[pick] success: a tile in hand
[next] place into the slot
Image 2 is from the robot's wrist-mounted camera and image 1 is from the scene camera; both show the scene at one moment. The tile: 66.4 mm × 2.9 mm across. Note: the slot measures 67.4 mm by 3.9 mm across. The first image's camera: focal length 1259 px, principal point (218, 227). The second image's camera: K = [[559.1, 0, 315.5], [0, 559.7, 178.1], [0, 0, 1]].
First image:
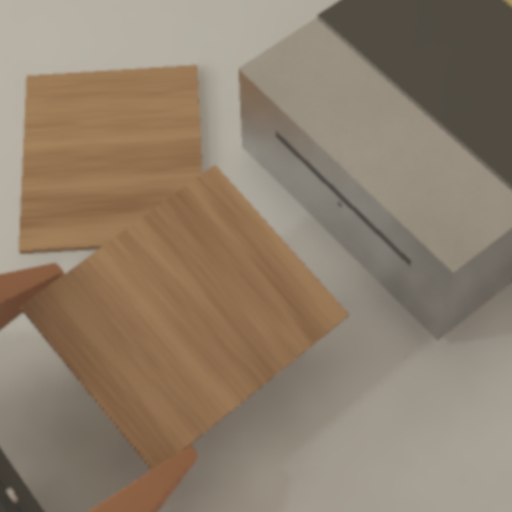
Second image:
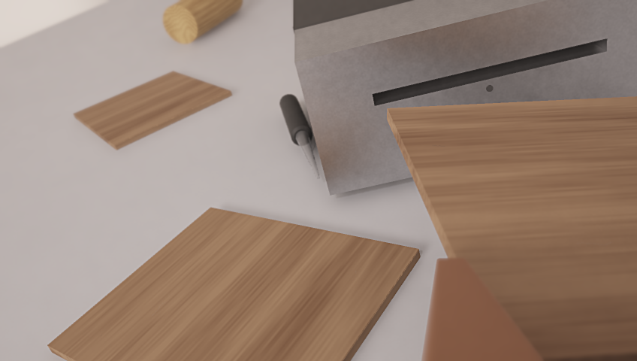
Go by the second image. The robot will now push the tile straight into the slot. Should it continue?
No. Roll the tile 12 degrees counterclockwise, as seen from its back end. Then push it straight in.
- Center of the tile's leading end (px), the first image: (280, 239)
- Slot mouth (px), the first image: (340, 196)
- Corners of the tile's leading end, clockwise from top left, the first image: (215, 164), (349, 314), (348, 316), (214, 167)
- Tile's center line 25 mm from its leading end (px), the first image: (222, 284)
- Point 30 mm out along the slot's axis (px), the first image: (270, 246)
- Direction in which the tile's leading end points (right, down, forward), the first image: [0.76, -0.57, 0.31]
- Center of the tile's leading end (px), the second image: (519, 106)
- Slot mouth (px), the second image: (488, 73)
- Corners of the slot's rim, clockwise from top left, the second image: (372, 94), (607, 38), (606, 51), (374, 106)
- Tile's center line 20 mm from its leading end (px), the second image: (554, 142)
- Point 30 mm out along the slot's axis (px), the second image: (525, 113)
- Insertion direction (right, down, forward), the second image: [-0.03, -0.49, 0.87]
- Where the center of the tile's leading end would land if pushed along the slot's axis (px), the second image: (488, 72)
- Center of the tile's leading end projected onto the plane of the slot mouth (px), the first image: (340, 196)

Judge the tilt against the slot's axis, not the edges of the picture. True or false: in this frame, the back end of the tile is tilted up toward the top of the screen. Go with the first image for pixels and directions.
False

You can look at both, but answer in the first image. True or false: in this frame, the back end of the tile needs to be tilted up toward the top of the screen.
True
